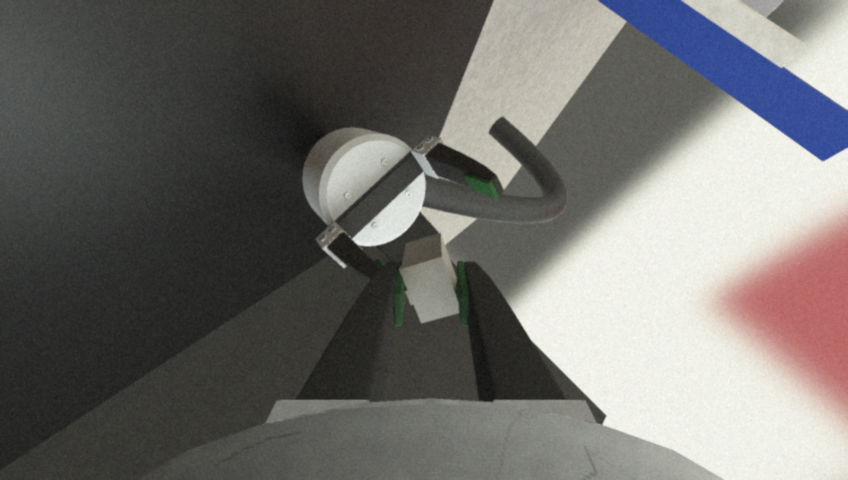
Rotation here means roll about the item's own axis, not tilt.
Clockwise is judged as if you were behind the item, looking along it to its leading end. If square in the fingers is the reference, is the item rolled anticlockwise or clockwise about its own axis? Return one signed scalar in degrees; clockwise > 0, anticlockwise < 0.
-19

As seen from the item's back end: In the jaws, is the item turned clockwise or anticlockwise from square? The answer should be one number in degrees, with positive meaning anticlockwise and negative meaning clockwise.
19

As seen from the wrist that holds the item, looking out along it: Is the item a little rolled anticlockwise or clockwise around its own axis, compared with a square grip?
Anticlockwise

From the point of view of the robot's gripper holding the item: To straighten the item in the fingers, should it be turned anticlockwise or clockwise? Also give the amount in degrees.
19° clockwise
